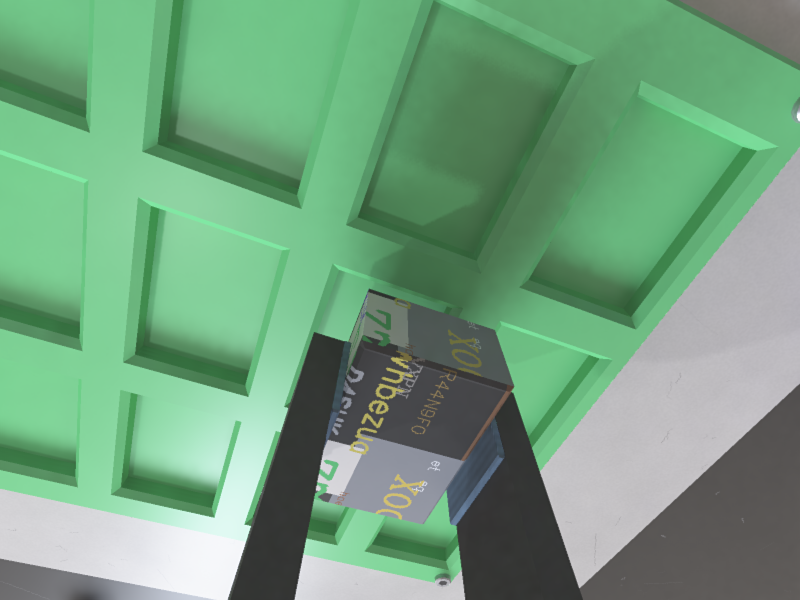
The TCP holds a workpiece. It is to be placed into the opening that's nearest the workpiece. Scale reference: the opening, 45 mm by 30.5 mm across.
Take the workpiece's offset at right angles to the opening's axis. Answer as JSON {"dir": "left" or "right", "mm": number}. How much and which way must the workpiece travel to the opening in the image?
{"dir": "left", "mm": 8.1}

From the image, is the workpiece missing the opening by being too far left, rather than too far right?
No

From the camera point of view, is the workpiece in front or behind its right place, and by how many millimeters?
In front, 4.5 mm
